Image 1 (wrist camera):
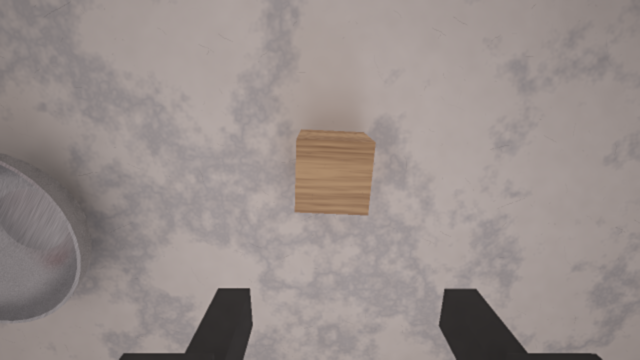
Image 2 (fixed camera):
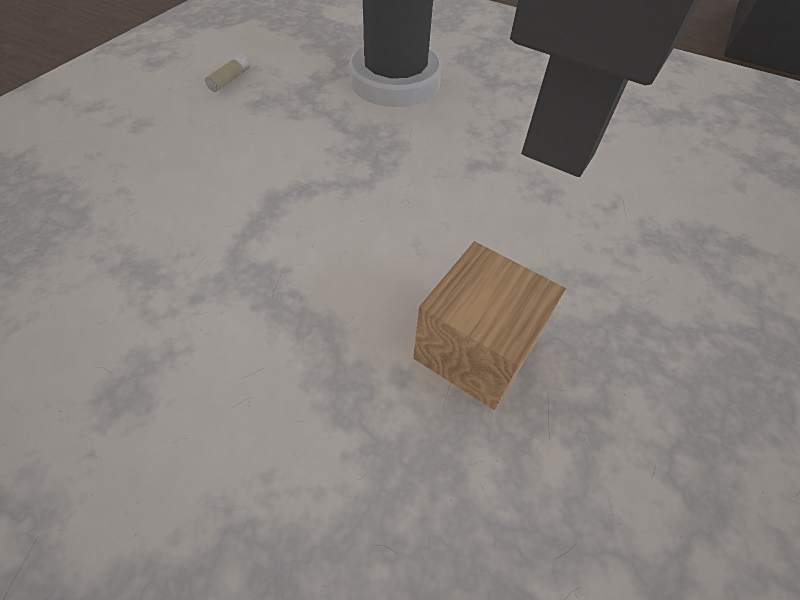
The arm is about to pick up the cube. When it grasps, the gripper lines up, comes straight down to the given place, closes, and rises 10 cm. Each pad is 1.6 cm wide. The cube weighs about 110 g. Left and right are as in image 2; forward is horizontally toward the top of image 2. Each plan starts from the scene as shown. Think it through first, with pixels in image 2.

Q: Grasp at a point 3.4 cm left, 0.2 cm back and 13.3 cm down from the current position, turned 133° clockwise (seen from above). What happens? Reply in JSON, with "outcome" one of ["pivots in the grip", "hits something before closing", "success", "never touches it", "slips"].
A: Open fingertips: [427, 279] and [463, 383]
Their height above the table: 4.1 cm
Way in: clear.
The fingers overlap it by 1.5 cm from their tips.
They meet a corner or a slope.
That's too steep for friction to hold.
Answer: {"outcome": "slips"}

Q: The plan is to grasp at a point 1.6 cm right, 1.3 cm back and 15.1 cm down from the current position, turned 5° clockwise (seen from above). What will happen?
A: Open fingertips: [500, 407] and [558, 324]
Their height above the table: 2.2 cm
Way in: clear.
The fingers overlap it by 3.4 cm from their tips.
Width at the pads: 5.6 cm
Once gripped, the pads press on it head-on.
Weight: about 110 g
Center of mass: [484, 325], 2.8 cm horizontally from the middle of where it's gripped
The pads can hold that.
Answer: It's held firmly, and lifts cleanly.
